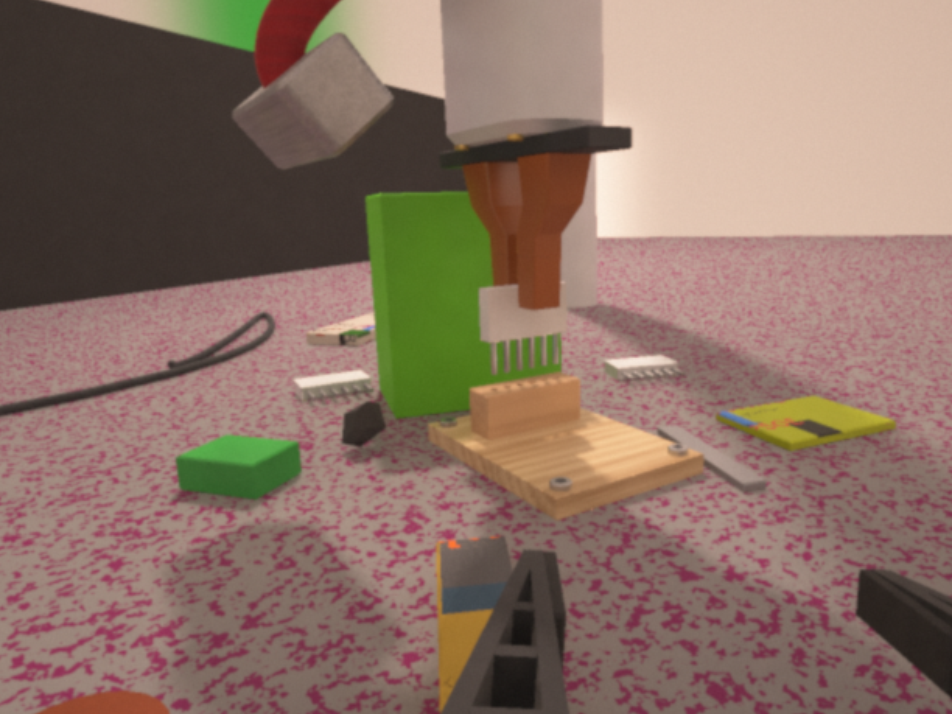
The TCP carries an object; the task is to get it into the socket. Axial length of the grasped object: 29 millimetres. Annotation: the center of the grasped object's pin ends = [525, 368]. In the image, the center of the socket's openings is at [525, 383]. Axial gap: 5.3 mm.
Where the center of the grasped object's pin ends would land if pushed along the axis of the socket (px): [526, 383]

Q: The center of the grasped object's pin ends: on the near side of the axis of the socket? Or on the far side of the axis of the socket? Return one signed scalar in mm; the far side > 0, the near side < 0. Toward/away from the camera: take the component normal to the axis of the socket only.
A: 0
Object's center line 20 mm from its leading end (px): [524, 311]
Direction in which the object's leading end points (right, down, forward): [0.02, 0.98, 0.20]
